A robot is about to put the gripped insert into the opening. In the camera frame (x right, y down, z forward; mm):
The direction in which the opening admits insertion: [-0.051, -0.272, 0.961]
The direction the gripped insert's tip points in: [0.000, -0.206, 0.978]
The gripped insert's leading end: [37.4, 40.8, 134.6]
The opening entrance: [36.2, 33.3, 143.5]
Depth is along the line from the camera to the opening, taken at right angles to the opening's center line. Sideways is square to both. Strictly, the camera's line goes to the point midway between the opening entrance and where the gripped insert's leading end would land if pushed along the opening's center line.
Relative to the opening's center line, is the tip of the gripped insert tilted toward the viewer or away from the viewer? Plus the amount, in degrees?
away, 5°
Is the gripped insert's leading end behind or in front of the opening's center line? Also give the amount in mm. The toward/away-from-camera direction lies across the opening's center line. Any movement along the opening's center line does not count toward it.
behind, 4.4 mm
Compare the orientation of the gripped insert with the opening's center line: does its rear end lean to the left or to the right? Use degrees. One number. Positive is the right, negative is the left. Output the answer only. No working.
-1
